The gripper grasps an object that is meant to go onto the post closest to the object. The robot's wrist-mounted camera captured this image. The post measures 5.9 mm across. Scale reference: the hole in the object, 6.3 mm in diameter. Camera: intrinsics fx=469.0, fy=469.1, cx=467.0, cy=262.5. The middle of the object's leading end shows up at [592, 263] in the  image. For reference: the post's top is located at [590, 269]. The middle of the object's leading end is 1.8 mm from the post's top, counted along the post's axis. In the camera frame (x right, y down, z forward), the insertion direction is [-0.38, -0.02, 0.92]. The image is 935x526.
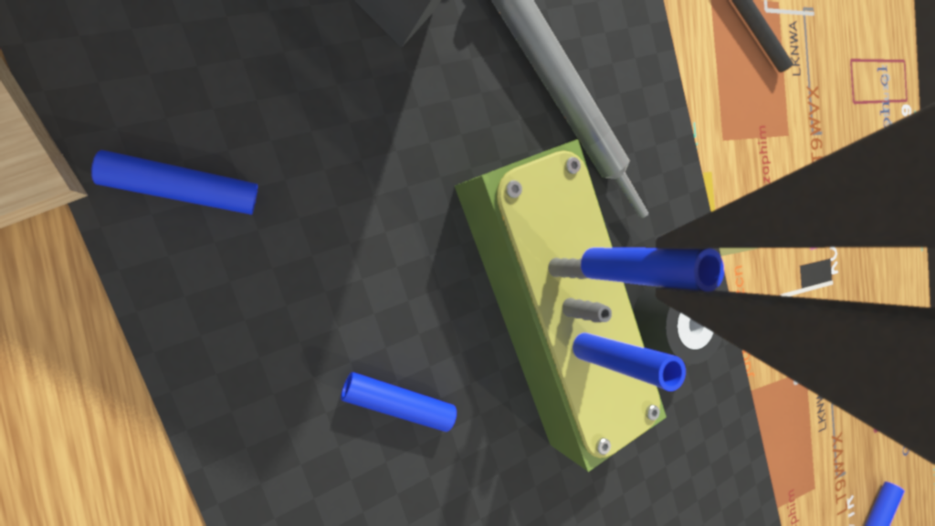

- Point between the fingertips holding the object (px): [665, 268]
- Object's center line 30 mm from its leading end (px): [685, 268]
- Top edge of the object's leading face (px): [593, 247]
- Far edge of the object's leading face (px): [605, 264]
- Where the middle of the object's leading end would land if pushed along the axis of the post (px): [588, 263]
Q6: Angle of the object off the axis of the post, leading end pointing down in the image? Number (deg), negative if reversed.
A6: -1
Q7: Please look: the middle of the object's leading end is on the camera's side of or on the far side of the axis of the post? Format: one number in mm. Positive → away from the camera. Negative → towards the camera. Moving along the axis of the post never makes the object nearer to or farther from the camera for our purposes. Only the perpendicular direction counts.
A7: -0.8
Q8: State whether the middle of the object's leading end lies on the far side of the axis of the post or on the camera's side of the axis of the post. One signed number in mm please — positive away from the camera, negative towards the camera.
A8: -0.8
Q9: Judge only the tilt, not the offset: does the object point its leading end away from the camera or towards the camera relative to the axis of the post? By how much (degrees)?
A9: Towards, 1°
